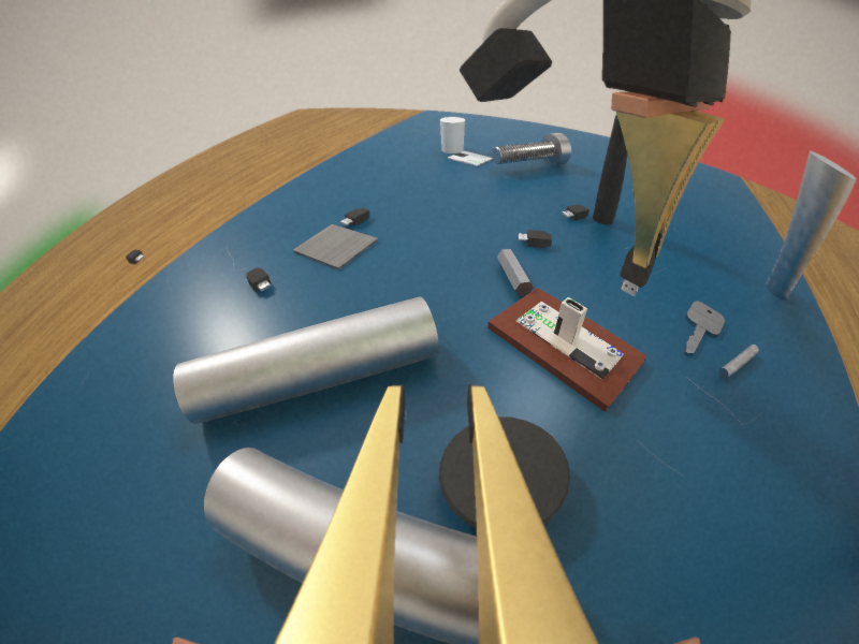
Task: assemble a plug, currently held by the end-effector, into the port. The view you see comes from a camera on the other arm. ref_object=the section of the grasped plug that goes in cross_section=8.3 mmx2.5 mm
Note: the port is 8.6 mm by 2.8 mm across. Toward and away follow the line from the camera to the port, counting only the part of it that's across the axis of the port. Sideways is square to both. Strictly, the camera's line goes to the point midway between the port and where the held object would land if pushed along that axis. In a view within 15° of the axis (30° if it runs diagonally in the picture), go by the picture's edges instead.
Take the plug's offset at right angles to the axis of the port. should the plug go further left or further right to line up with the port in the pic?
further left
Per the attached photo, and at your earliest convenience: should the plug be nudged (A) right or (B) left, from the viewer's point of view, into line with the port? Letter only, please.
B
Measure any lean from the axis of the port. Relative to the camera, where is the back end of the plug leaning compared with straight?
Away from the camera
